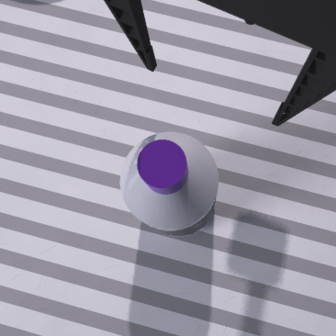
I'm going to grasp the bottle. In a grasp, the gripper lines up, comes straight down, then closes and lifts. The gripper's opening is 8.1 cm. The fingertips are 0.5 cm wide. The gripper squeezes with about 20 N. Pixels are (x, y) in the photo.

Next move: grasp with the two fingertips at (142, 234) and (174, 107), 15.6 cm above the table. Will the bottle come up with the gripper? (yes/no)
yes
